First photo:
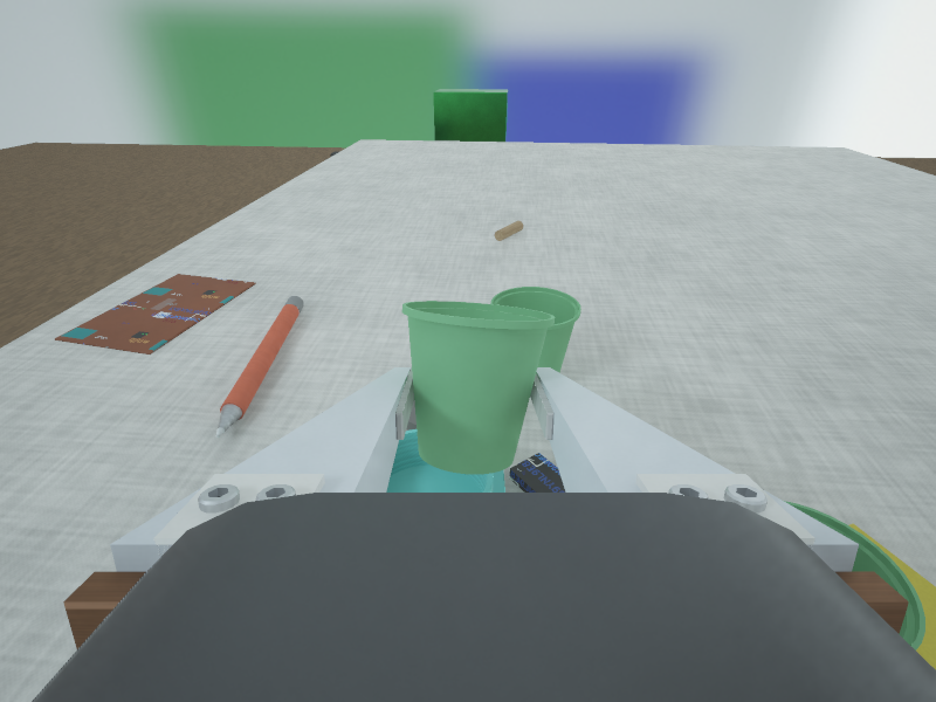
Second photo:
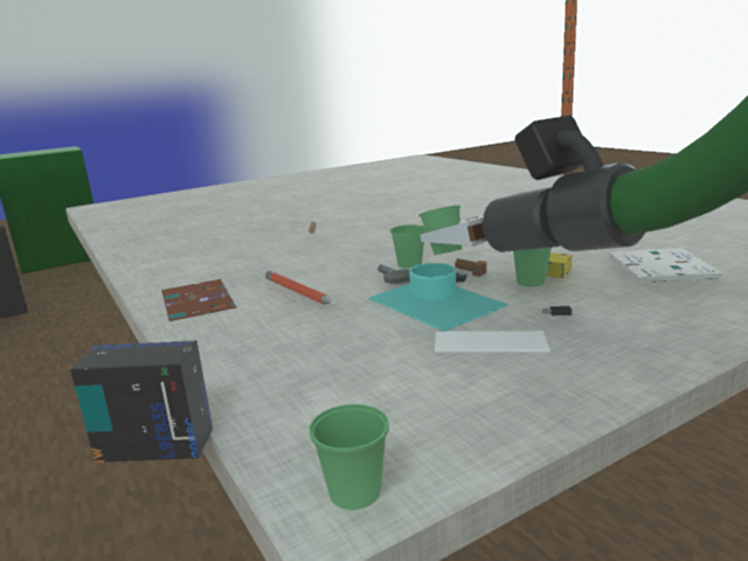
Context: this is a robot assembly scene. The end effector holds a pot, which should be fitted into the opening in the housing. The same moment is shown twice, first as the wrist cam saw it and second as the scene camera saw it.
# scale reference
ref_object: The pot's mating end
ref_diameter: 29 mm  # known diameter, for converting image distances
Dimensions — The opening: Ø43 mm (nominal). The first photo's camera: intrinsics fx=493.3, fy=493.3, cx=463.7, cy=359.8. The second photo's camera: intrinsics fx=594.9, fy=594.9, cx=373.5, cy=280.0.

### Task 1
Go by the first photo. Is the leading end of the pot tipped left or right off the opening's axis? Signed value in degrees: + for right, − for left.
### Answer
-6

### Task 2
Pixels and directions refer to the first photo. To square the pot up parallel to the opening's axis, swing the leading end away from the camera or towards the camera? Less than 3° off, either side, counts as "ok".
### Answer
Away

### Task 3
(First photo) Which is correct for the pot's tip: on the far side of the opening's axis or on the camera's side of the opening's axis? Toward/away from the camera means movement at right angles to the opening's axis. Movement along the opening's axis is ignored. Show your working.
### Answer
The first photo: leading end at (466, 453), opening at (424, 472)
The second photo: leading end at (448, 252), opening at (432, 269)
Let g be the gap along the axis, d the offset away from the first photo's camera, and s the offset to the right in the first photo
s ≈ 13.6 mm
In the first photo it looks 4.6 mm out along the axis: 0.71 g + 0.71 d - 0.04 s = 4.6
In the second photo it looks 17.1 mm out along the axis: 0.95 g + 0.23 d + 0.23 s = 17.1
Solving: g = 17.1 mm, d = -9.8 mm
Answer: Camera's side
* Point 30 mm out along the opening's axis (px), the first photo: (420, 401)
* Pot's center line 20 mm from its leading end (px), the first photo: (471, 390)
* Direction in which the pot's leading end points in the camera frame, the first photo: [-0.08, 0.98, 0.21]
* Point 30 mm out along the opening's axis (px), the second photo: (431, 241)
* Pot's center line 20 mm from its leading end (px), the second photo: (444, 233)
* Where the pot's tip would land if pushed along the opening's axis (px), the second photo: (448, 268)
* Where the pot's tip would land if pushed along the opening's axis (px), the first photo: (466, 492)
